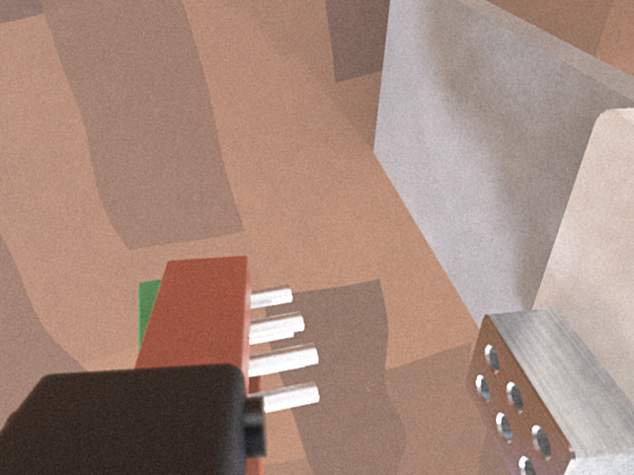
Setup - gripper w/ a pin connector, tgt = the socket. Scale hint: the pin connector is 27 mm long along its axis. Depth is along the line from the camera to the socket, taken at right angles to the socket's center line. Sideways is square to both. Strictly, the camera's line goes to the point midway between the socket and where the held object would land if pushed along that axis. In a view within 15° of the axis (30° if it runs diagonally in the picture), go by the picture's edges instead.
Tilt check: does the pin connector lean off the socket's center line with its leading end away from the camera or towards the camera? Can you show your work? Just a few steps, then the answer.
If it were straight, the pin connector would be seen about 82° from end-on
It's seen about 80° from end-on
Its tail end leans 82 - 80 = 2° towards the camera, so its leading end points away from the camera
Answer: away
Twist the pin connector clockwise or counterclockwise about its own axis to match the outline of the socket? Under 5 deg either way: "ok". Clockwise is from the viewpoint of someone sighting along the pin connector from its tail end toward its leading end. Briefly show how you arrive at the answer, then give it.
Across its leading end, its midline runs from (301,315) to (302,362)
Matched to the socket, that would run from (302,317) to (301,359)
So it's rolled about 7° counterclockwise
Answer: clockwise
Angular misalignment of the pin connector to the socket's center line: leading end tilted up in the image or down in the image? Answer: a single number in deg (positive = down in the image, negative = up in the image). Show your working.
Leading end at (301,339)
10 mm back along its center line: (244,350)
If it were straight, that would be at (244,344)
The difference has a component of 5.8 px down in the image
At about 6.14 px/mm, that's 5.8 / 6.14 = 0.9 mm
Its tail end leans asin(0.9 / 10) = 5° that way, so its leading end points up in the image
Answer: -5
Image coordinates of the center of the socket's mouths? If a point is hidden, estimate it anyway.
(509,413)
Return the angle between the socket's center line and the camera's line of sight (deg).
64 deg
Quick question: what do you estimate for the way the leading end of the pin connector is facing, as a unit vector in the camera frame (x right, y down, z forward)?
[0.98, -0.14, 0.16]
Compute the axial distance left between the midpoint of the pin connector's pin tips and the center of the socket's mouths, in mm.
33.5 mm
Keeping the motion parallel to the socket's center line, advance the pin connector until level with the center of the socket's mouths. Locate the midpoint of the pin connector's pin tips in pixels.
(487,322)
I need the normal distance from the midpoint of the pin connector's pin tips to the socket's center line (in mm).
15.0 mm
